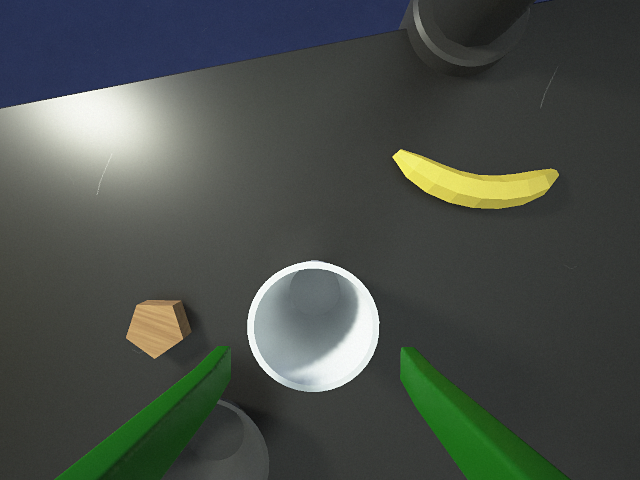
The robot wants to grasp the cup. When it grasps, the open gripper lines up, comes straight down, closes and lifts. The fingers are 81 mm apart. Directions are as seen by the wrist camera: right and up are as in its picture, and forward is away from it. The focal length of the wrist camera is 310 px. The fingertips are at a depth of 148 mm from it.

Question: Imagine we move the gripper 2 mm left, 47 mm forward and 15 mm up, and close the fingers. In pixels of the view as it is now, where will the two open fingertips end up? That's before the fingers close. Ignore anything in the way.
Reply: (250, 310) and (378, 311)

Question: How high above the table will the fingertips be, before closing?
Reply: 68 mm

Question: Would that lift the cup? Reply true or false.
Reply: true
